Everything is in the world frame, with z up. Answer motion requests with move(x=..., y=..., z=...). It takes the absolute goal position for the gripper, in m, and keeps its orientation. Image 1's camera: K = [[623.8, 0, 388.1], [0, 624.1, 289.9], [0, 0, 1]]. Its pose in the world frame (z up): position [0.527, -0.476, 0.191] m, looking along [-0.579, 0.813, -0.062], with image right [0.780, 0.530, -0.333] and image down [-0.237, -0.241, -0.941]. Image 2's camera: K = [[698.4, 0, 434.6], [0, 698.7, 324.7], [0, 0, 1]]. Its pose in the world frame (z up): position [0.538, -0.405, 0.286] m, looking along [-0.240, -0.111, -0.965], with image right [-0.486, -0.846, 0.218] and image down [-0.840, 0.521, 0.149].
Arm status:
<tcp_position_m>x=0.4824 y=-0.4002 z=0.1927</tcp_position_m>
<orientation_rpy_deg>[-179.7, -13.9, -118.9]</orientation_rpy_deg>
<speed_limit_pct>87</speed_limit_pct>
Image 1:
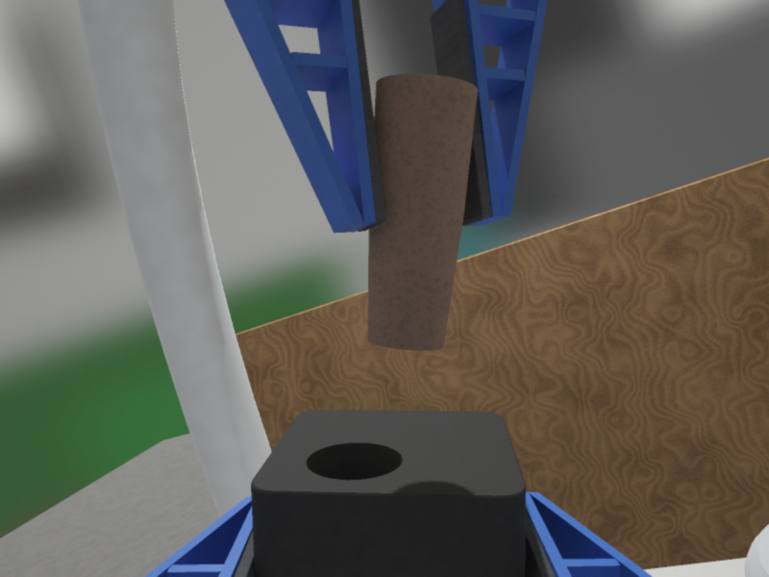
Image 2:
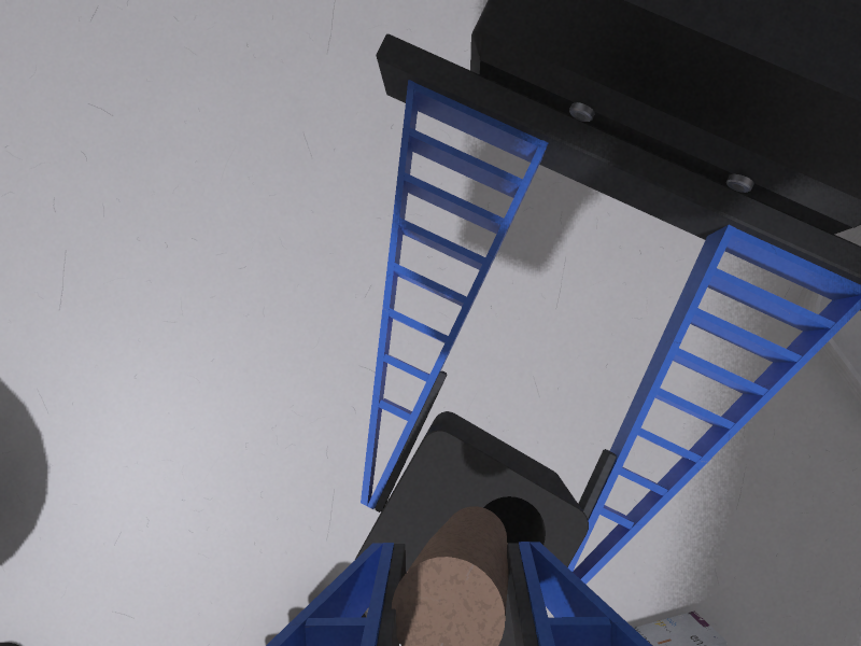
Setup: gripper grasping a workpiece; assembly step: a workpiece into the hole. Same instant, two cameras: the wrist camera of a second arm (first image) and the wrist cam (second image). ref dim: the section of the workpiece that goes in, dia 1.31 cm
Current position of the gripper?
x=0.4824 y=-0.4002 z=0.1927
